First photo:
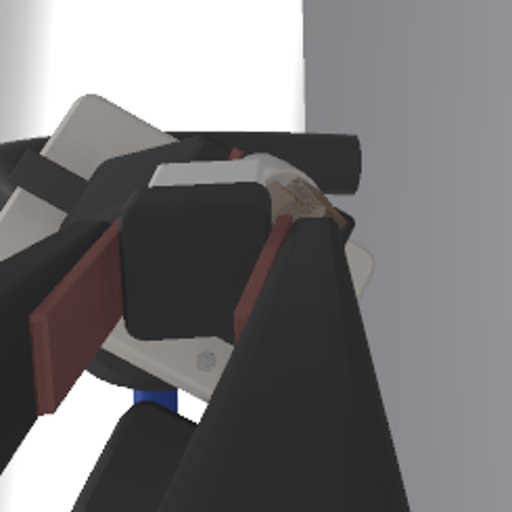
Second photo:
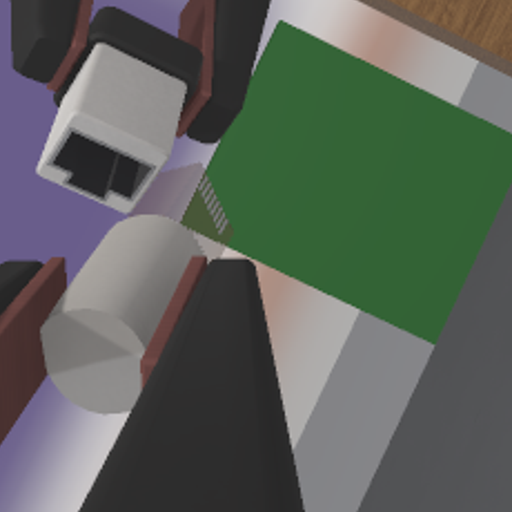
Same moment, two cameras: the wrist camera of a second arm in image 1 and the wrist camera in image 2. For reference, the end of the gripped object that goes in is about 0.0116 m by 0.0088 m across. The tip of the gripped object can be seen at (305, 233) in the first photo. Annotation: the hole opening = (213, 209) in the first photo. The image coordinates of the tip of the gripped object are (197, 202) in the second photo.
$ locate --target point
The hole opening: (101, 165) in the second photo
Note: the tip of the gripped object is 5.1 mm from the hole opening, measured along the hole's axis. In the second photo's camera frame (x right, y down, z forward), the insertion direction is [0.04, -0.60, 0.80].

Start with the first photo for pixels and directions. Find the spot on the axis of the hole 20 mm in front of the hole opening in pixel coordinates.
(223, 171)
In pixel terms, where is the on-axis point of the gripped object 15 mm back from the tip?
(282, 214)
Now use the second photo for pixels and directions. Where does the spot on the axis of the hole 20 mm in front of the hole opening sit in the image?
(69, 271)
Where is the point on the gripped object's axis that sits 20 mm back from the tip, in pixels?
(145, 285)
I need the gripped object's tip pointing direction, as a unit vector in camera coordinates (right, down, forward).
[0.20, -0.39, 0.90]
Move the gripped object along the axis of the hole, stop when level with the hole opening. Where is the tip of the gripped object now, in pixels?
(202, 176)
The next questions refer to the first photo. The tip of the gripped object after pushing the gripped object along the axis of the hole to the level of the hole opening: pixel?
(305, 245)
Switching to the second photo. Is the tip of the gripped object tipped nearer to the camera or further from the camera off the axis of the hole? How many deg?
further, 10°
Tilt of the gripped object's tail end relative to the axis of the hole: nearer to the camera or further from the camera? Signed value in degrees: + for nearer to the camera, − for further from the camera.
+10
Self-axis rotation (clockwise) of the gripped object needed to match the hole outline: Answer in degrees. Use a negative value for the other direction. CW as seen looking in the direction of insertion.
-35
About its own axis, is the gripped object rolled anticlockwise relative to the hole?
no
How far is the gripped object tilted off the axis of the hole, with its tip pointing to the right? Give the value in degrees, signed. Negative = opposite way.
+13
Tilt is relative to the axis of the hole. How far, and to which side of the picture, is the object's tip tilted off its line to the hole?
13° to the right
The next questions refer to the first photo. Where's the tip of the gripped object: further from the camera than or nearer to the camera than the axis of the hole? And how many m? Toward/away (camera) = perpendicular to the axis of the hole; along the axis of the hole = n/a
further, 0.004 m
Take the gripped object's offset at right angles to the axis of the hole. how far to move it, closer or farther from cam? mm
closer, 4 mm
